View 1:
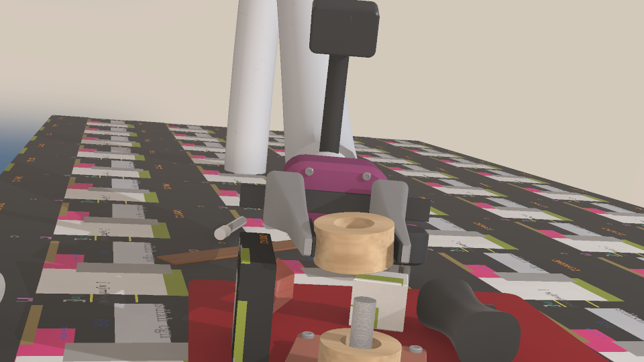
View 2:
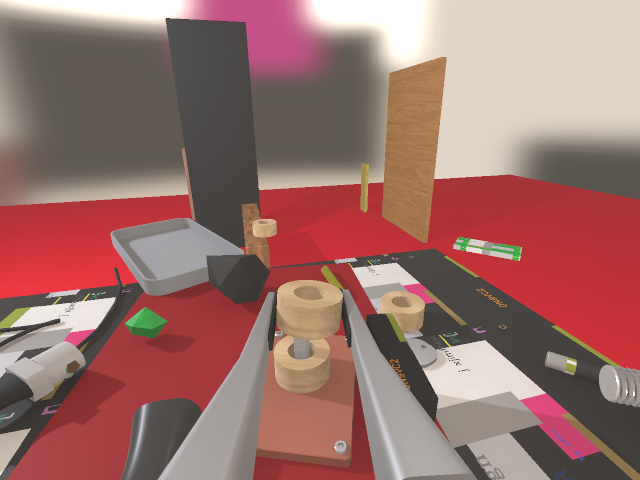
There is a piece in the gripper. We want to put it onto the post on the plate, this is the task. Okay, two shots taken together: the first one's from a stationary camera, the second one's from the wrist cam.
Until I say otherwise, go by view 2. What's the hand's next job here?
Tilt the piece's top 5° to the left and 5° toward the viewer, pivoting on its bottom. Move the piece 4.4 mm to the left and 16.7 mm away from the viewer. Then push it straight on.

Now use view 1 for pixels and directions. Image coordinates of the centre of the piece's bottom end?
x=353, y=261

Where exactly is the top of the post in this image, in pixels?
x=365, y=299

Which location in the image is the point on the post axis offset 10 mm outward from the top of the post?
x=367, y=277

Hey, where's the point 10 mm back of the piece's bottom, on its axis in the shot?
x=353, y=240

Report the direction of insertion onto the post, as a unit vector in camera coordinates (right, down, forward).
[-0.09, 0.99, 0.14]

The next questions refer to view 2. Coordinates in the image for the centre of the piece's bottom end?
x=308, y=322

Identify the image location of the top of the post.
x=300, y=324

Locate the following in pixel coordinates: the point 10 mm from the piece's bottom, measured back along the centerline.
x=309, y=306

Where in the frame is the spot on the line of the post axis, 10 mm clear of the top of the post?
x=300, y=310

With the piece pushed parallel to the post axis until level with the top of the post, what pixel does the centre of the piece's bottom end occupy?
x=308, y=341

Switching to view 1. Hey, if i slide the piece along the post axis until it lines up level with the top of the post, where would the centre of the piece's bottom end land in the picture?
x=350, y=288

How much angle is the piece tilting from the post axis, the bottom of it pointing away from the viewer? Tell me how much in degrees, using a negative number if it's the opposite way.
6

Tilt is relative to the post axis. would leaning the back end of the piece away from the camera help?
yes
